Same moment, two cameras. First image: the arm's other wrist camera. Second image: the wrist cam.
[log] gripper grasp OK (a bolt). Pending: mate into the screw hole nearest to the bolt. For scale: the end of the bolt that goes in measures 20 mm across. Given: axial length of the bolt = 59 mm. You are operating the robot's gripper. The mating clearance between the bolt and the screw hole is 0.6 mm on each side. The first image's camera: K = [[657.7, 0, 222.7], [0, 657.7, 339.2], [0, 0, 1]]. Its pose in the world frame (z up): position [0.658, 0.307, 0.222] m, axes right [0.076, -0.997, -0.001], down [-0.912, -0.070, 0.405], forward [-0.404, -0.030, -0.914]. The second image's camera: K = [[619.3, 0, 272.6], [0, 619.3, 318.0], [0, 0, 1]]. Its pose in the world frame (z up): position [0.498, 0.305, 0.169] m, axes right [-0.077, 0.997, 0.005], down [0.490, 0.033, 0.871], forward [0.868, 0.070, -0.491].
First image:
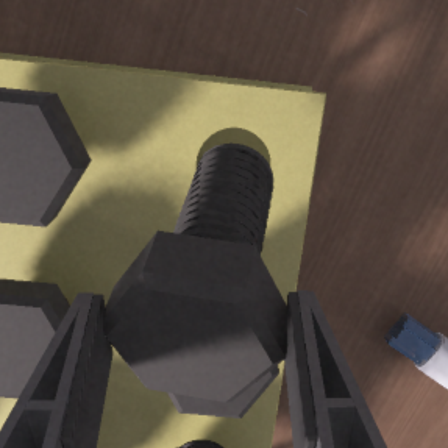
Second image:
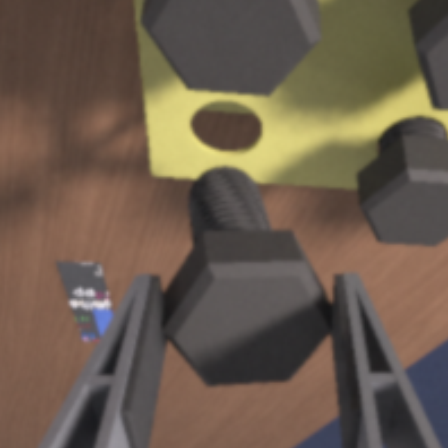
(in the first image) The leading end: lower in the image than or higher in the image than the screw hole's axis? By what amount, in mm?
1 mm higher

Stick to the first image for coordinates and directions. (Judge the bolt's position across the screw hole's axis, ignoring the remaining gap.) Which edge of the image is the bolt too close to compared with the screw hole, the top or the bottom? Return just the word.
top

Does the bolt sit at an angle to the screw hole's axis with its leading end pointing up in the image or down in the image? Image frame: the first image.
up

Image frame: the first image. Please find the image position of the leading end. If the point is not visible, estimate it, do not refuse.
[235, 177]

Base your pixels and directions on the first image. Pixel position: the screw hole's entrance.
[233, 166]

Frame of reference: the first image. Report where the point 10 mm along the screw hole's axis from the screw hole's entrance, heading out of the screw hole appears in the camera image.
[234, 173]

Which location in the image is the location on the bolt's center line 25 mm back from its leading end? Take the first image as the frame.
[218, 239]

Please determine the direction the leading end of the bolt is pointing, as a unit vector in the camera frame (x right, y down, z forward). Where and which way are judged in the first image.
[0.16, -0.71, 0.68]

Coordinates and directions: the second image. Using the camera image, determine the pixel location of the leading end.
[223, 197]

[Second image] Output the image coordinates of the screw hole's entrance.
[226, 129]

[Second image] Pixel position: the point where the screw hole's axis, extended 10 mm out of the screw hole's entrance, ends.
[225, 155]

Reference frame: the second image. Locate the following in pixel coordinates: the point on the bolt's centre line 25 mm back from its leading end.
[234, 245]

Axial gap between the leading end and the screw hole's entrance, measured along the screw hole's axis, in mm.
24 mm

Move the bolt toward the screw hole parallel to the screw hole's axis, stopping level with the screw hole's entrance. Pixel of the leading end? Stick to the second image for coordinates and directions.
[226, 133]

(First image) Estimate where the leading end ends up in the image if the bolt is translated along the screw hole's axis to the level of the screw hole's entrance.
[233, 162]
